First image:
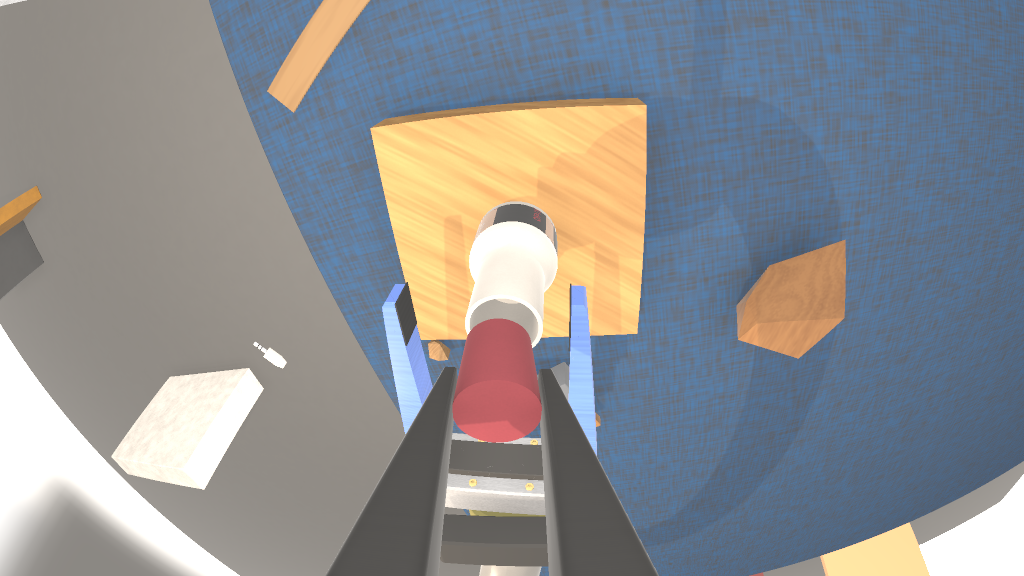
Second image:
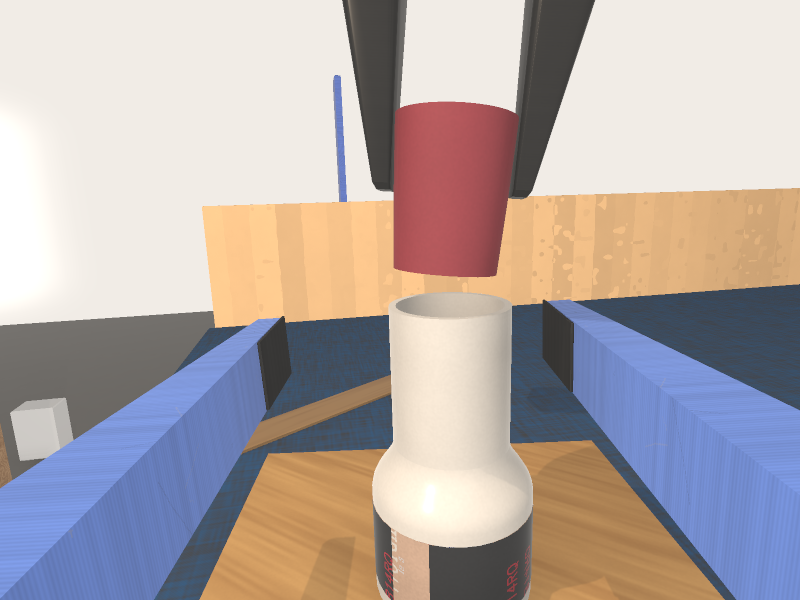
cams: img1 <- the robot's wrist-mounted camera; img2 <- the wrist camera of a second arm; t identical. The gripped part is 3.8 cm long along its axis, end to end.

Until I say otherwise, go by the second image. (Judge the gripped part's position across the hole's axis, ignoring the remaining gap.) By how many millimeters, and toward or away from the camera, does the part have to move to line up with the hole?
2.3 mm away from the camera.

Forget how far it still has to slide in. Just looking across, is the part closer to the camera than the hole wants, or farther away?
closer

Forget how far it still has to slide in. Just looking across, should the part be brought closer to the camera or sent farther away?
farther away

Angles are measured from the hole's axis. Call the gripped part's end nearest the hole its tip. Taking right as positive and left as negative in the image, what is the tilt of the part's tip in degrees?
-5°

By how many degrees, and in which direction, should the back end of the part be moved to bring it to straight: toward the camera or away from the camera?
3°, toward the camera

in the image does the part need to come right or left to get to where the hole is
right

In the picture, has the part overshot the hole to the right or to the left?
It has overshot to the left.
